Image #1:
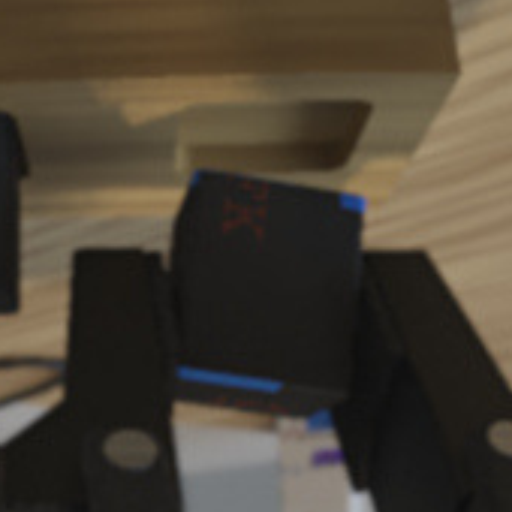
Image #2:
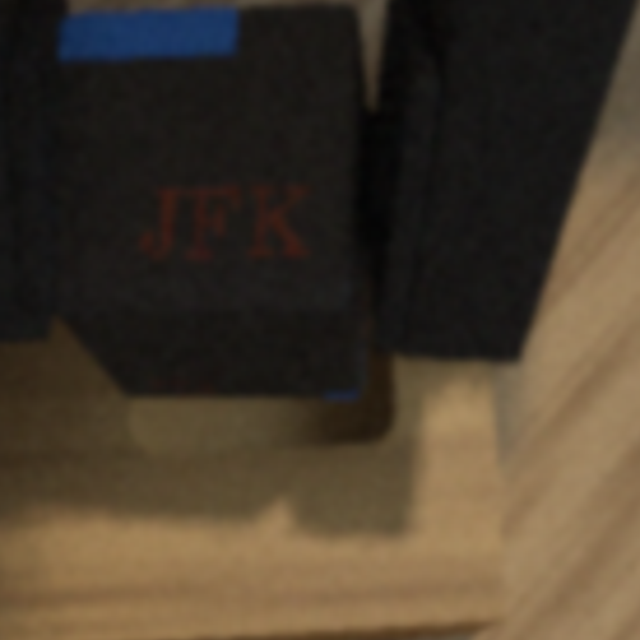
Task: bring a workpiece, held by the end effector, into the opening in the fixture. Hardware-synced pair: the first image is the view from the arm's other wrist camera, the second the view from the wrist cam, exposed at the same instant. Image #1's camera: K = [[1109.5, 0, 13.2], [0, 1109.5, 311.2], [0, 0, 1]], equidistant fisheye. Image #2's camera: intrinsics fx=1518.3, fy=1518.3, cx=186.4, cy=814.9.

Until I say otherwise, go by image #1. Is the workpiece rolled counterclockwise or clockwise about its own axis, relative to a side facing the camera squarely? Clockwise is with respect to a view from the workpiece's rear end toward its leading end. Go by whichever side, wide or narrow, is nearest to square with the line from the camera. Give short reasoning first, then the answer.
Across its leading end, its midline runs from [182, 195] to [344, 222]
Square to the camera, that would run from [181, 200] to [347, 217]
So it's rolled about 10° clockwise
=> Clockwise
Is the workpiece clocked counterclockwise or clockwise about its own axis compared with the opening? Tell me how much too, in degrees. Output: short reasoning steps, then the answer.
Across its leading end, its midline runs from [182, 195] to [344, 222]
Matched to the opening, that would run from [181, 198] to [346, 219]
So it's rolled about 6° clockwise
=> Clockwise, 6°
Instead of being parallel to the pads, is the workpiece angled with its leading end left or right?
Right
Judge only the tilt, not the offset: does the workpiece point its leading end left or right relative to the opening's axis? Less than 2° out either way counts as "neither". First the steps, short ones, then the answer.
Leading end at [264, 208]
20 mm back along its center line: [247, 370]
If it were straight, that would be at [274, 371]
The difference has a component of 27.0 px left
At about 8.55 px/mm, that's 27.0 / 8.55 = 3.2 mm
Its rear end leans asin(3.2 / 20) = 9° that way, so its leading end points right
=> Right
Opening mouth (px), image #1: [269, 139]
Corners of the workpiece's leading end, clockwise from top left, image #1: [195, 165], [368, 194], [323, 245], [171, 221]
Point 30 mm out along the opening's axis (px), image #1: [286, 378]
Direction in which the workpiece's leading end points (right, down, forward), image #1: [0.16, -0.96, 0.23]
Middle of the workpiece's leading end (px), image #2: [245, 274]
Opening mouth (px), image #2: [258, 317]
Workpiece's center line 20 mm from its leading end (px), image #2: [208, 180]
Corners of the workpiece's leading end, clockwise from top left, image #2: [127, 150], [376, 144], [365, 400], [118, 400]
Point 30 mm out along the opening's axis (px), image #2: [277, 182]
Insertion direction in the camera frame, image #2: [0.01, -0.02, 1.00]
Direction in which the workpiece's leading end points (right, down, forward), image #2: [0.16, -0.03, 0.99]
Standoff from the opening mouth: 9.4 mm
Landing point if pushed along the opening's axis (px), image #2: [241, 310]
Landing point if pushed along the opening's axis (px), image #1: [258, 137]
